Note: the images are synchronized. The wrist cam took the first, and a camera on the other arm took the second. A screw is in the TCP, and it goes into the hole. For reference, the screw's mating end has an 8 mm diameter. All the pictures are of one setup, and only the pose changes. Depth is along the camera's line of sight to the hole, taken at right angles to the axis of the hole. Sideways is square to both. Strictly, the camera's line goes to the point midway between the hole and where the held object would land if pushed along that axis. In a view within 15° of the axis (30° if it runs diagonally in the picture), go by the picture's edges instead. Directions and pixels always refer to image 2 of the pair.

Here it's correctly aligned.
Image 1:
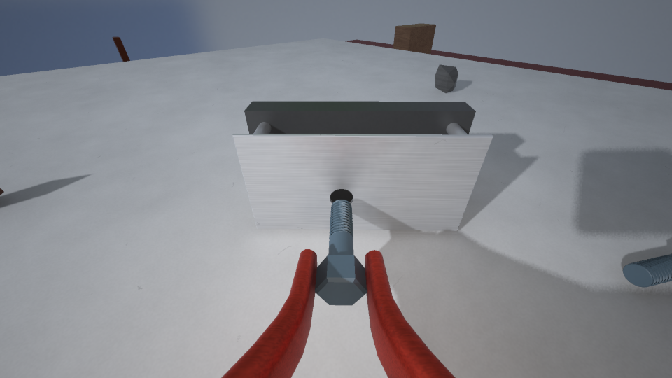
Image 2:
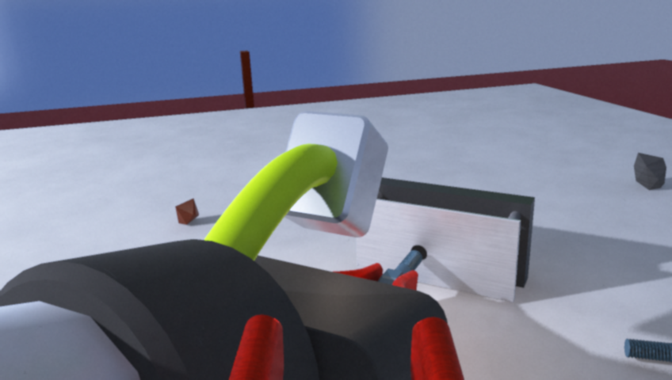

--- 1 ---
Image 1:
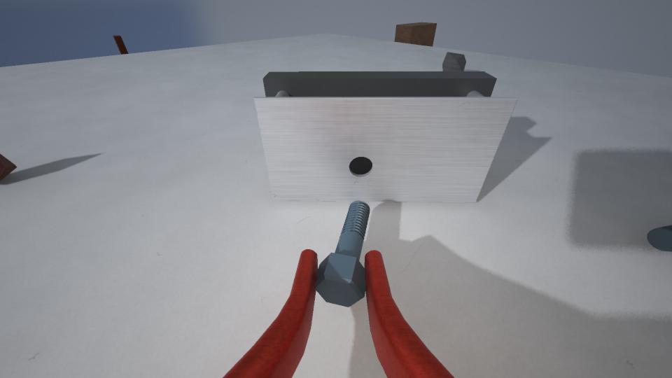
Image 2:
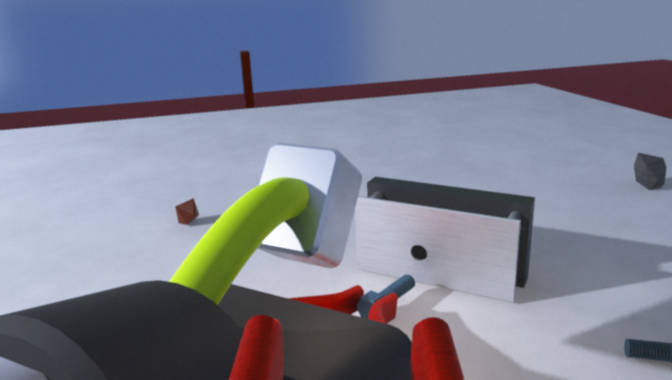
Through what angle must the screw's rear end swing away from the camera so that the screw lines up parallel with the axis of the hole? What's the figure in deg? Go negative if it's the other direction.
-7
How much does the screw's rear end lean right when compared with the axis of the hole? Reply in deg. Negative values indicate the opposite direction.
-11
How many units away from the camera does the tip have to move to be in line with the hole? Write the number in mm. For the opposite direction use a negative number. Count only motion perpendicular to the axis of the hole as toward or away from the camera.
-8.9
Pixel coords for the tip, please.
(409, 281)
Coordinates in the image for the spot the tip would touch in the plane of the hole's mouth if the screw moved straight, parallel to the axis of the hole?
(417, 270)

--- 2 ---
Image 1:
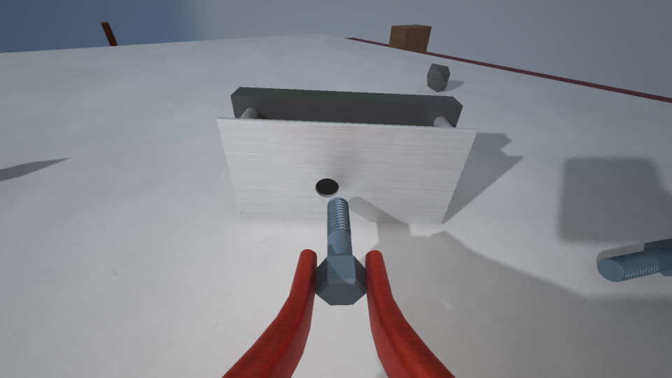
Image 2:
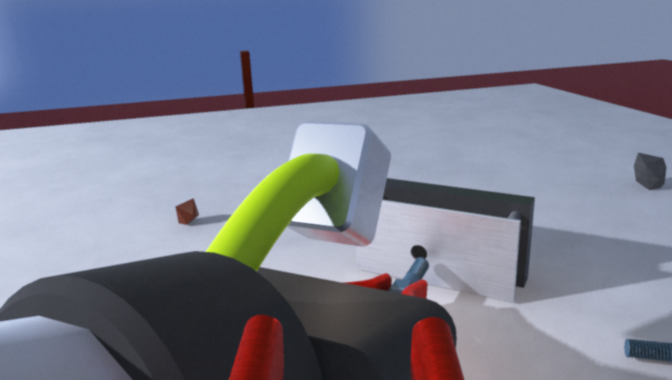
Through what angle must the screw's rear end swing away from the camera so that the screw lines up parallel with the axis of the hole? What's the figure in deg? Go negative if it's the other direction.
0
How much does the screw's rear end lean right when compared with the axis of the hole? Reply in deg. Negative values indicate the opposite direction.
3
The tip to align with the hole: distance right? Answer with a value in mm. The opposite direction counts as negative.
-4.8
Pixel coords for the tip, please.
(422, 264)
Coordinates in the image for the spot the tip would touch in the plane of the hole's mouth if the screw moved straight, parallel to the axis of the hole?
(426, 258)
